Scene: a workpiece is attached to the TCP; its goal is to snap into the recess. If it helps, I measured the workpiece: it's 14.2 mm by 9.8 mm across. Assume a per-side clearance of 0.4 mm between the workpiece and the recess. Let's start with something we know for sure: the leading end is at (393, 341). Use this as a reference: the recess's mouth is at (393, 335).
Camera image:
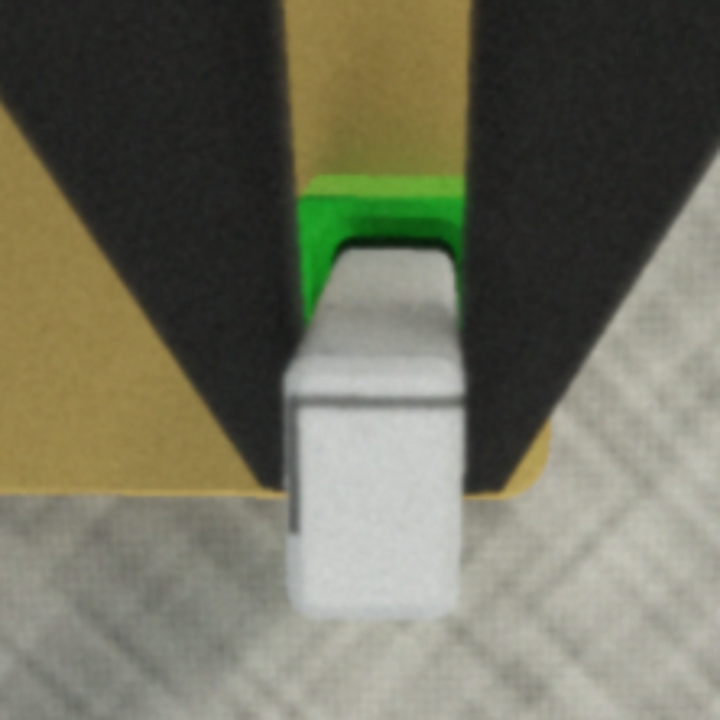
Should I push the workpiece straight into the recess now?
Yes. It's lined up and straight, so push it straight in.
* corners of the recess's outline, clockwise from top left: (329, 236), (459, 238), (455, 429), (331, 428)
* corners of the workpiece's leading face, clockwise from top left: (345, 260), (442, 262), (440, 420), (346, 419)
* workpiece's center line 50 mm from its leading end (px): (381, 433)
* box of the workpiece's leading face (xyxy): [345, 260, 442, 420]
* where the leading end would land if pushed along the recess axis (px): (393, 339)
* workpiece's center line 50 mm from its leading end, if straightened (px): (381, 438)
